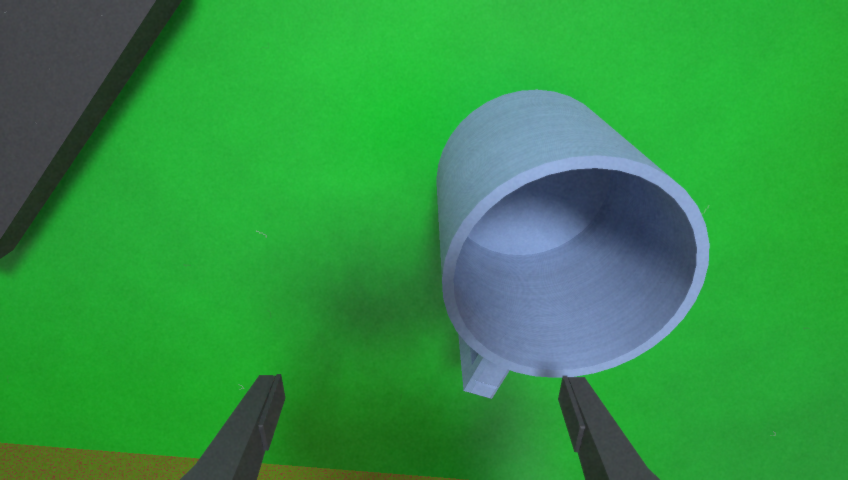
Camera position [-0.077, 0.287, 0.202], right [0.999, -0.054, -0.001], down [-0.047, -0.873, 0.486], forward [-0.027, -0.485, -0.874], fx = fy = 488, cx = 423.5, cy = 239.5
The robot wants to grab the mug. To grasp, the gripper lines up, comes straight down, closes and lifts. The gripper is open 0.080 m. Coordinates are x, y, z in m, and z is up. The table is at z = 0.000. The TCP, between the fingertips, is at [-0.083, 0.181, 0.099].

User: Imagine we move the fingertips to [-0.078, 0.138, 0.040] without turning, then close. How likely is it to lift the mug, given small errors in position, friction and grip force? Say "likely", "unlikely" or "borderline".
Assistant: unlikely
